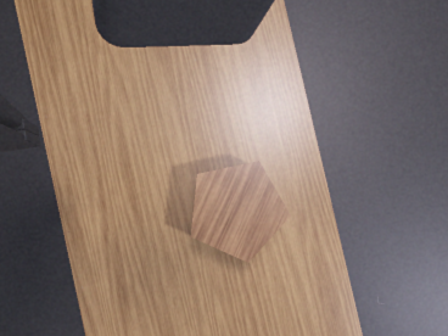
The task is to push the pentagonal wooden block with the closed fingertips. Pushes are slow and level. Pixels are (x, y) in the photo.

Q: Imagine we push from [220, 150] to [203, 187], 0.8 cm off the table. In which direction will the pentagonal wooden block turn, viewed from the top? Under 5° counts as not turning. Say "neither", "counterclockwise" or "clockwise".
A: counterclockwise

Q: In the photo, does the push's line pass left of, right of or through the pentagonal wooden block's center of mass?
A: Left of it

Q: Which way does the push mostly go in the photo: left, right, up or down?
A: down
